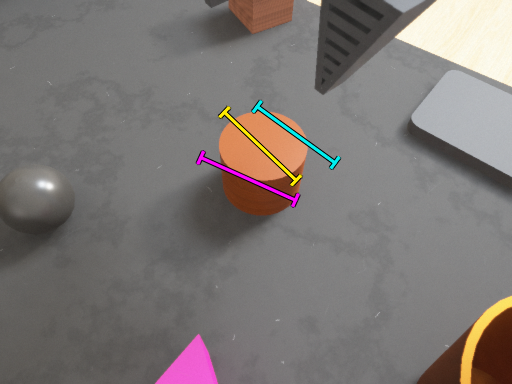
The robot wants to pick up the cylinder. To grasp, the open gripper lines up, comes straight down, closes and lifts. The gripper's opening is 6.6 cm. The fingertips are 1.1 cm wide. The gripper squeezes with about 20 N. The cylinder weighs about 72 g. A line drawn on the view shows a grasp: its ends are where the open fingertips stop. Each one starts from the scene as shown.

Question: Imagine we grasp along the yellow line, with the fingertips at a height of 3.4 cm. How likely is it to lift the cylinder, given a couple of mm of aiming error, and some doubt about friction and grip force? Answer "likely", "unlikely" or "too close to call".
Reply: likely

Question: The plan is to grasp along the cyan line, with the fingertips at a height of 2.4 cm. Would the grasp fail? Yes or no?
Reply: Yes
